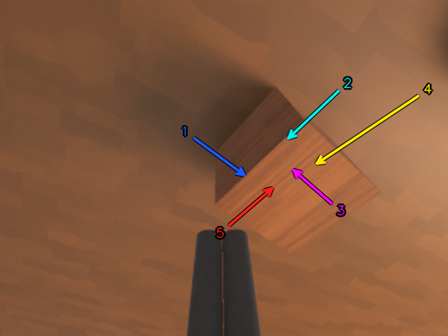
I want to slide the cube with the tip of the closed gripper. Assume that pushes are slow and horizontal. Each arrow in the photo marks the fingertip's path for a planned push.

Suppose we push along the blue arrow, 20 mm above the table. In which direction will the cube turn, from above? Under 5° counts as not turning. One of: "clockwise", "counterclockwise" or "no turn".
counterclockwise
